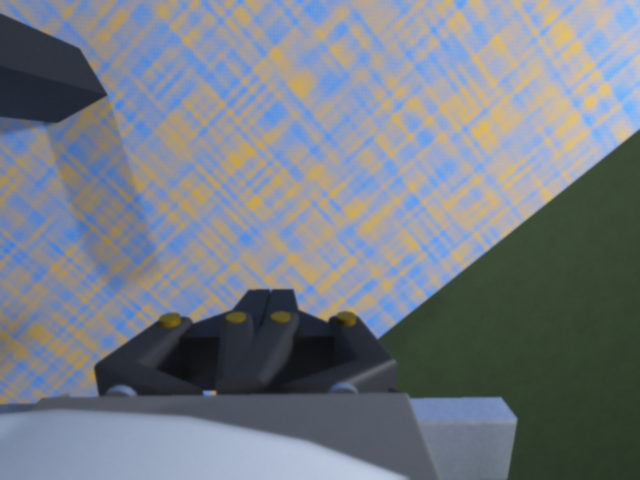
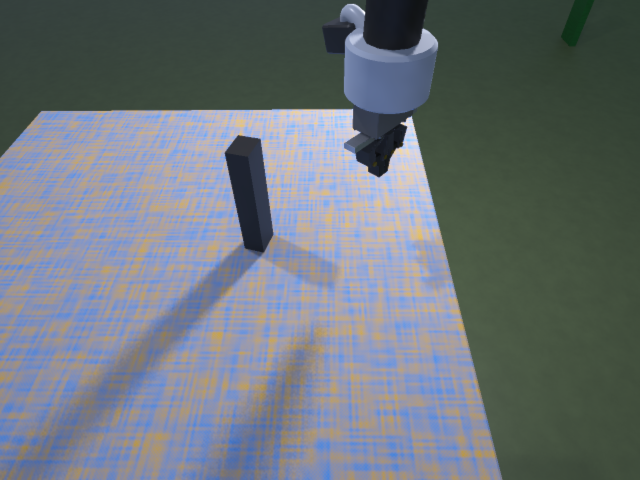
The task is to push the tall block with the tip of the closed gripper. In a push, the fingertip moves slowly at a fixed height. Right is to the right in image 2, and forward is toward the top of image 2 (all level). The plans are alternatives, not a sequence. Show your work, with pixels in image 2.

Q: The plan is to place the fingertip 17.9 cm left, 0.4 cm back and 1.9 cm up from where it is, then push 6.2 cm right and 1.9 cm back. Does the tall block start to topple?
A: Center of mass: [252, 198]
Path: [188, 159] to [251, 171]
The push is 9.5 cm up, and the edge of the base is 1.1 cm past the center of mass.
Tipping takes table friction over about 0.1, and most tables have more.
Answer: Yes.

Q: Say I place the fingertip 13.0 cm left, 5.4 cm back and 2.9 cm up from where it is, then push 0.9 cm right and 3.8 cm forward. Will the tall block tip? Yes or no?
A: Center of mass: [252, 198]
Path: [230, 185] to [246, 158]
The push is 10.5 cm up, and the edge of the base is 1.4 cm past the center of mass.
Tipping takes table friction over about 0.1, and most tables have more.
Answer: Yes
